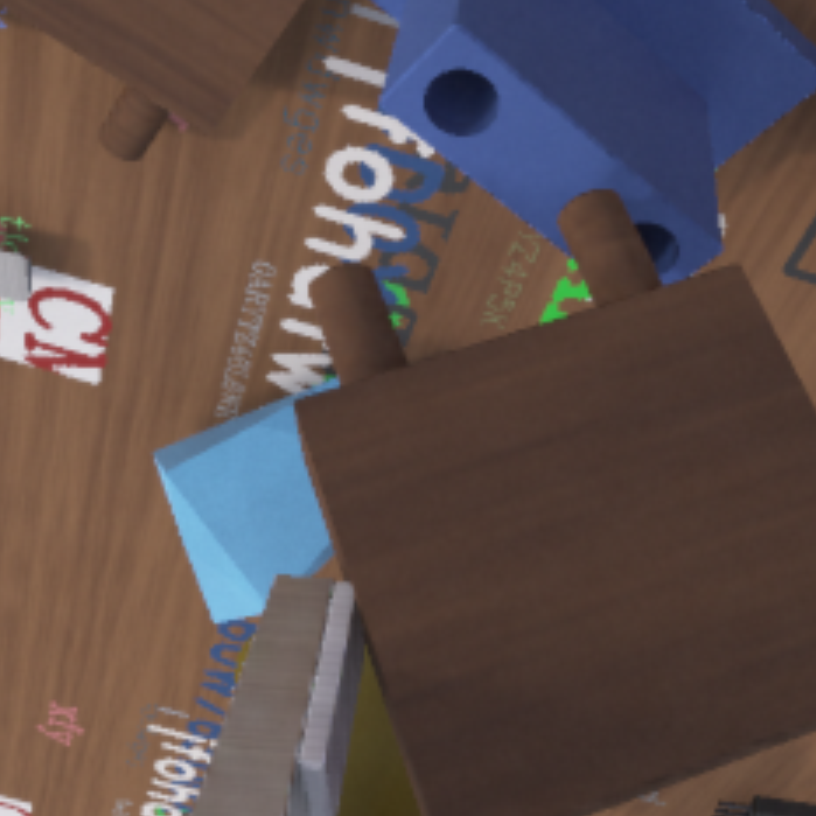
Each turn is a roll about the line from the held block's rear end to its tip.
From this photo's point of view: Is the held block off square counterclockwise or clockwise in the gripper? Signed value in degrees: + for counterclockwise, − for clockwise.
-6
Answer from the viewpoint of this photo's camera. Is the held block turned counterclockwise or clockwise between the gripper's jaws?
clockwise
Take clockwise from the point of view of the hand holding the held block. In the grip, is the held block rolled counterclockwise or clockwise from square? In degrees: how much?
clockwise, 6°
